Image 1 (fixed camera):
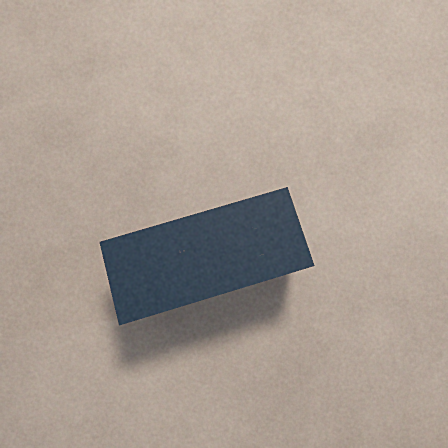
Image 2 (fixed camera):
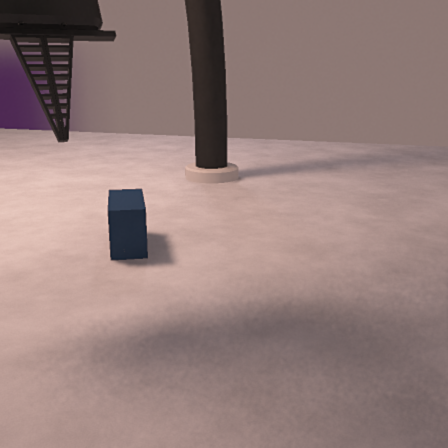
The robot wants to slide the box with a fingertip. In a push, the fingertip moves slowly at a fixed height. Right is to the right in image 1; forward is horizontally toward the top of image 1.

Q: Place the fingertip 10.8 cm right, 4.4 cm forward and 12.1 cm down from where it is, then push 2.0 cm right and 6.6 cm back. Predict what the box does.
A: It slides, and turns clockwise by about 35° (seen from above).

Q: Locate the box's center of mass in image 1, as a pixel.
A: (209, 258)
